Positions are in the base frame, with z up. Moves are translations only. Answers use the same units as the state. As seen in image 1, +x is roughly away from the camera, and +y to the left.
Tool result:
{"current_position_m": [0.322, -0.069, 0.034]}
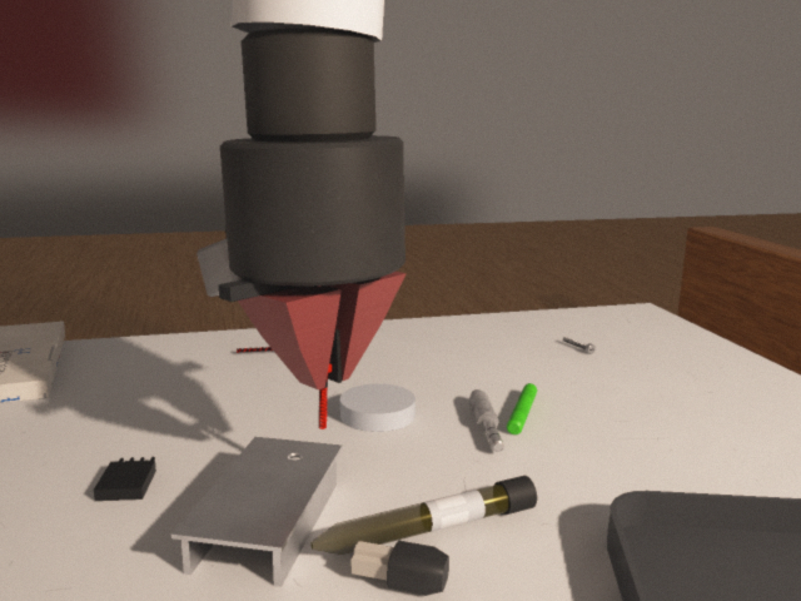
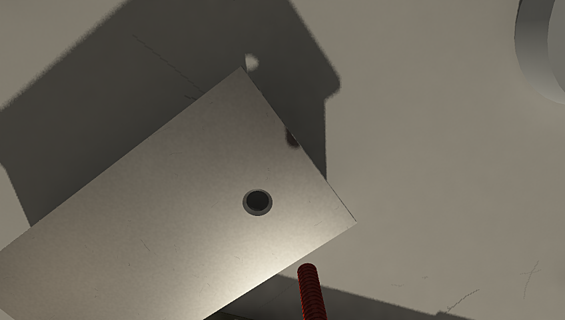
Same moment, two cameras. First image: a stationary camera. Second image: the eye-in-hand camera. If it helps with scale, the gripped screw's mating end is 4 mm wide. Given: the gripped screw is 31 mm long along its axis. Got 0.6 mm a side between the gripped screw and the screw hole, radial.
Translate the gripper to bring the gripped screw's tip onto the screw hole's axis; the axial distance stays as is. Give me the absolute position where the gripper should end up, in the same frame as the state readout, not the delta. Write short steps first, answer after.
Now at [0.322, -0.069, 0.034]
Move by [0.000, 0.013, 0.000]
x: 0.322 + 0.000 = 0.322
y: -0.069 + 0.013 = -0.056
z: 0.034 + 0.000 = 0.034
Answer: [0.322, -0.056, 0.034]
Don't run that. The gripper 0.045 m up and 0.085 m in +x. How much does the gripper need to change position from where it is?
[0.085, 0.000, 0.045]
